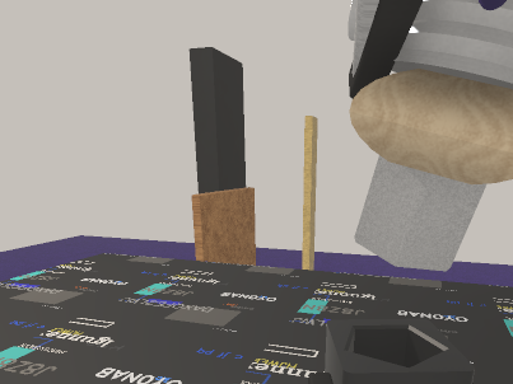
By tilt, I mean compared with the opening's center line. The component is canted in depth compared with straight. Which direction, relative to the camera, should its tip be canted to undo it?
Toward the camera
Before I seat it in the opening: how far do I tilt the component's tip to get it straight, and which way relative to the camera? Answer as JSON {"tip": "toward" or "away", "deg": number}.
{"tip": "toward", "deg": 5}
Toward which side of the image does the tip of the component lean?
Left
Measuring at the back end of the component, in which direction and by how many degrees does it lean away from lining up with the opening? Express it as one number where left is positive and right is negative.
-14°
